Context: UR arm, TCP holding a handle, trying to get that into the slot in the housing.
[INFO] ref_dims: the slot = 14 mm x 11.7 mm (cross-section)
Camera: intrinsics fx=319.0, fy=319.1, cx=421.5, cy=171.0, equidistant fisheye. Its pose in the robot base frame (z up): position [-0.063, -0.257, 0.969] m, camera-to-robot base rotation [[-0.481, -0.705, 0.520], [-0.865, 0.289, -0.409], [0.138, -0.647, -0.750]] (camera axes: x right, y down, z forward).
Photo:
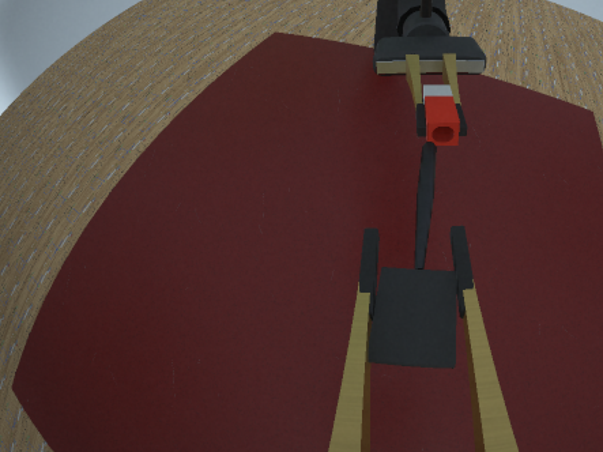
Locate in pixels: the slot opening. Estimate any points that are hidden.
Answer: [443, 134]

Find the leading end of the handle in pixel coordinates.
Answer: [429, 144]

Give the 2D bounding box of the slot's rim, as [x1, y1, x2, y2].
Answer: [432, 126, 454, 142]

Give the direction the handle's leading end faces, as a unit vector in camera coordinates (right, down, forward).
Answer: [0.07, -0.64, 0.77]

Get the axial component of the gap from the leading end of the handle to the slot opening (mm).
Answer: 8.2

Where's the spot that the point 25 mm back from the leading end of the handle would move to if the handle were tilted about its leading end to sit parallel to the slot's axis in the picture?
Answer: [432, 170]

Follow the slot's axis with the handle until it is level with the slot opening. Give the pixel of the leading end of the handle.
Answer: [428, 136]

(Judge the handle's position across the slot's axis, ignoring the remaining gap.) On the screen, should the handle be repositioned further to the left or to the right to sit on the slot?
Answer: It should be repositioned further to the right.

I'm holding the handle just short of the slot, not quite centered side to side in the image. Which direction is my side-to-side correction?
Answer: Rightward.

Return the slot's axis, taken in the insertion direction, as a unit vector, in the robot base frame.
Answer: [0.87, -0.47, -0.17]

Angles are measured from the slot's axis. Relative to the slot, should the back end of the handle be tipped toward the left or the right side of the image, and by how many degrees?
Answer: Toward the right side, 6 degrees

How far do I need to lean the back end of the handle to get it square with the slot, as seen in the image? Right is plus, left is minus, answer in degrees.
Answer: 6°

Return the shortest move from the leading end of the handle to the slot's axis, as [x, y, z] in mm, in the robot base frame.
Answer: [-3.6, -7.7, 2.6]

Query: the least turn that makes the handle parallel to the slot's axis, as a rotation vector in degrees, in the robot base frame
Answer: [1, 1, 6]

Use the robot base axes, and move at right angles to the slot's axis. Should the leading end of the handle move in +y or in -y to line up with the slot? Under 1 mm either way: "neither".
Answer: -y

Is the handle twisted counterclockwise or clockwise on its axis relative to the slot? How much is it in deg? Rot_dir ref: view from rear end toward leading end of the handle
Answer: 0°

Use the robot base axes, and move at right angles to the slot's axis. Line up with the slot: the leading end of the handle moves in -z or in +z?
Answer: +z
